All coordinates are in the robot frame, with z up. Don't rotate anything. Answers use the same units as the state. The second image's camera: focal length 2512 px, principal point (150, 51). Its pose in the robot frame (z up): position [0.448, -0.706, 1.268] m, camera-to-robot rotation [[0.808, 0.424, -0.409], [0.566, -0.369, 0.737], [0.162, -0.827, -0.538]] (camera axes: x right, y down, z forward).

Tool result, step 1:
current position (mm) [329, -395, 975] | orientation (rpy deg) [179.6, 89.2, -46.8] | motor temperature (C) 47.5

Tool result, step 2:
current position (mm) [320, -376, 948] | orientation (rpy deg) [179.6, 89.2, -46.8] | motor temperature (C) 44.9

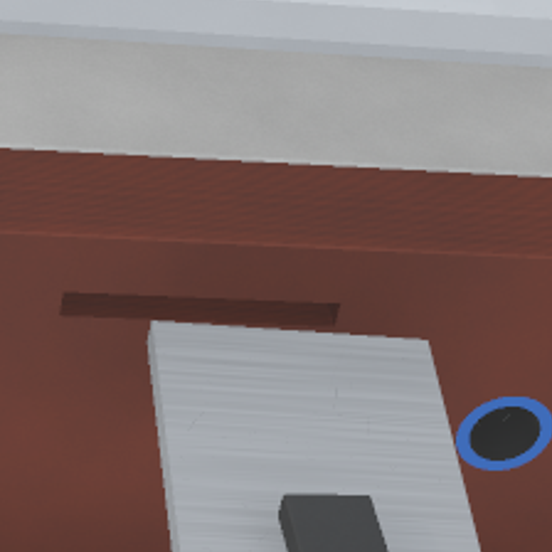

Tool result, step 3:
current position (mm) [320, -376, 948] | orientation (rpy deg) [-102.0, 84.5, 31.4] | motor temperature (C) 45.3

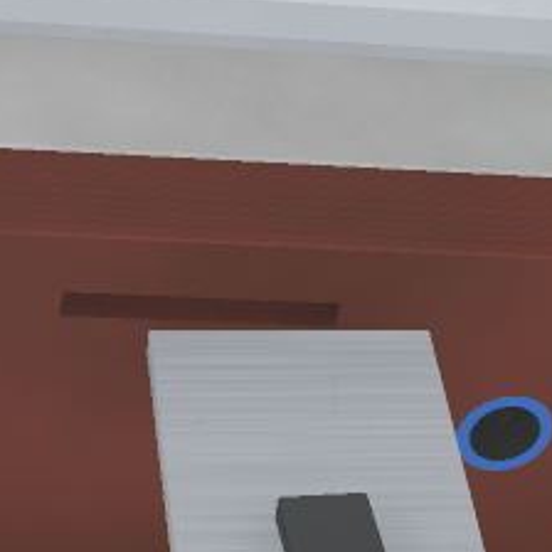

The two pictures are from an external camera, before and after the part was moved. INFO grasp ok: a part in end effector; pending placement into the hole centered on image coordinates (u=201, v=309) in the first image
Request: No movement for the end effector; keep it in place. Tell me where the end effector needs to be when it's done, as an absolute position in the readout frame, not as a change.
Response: [320, -376, 948]
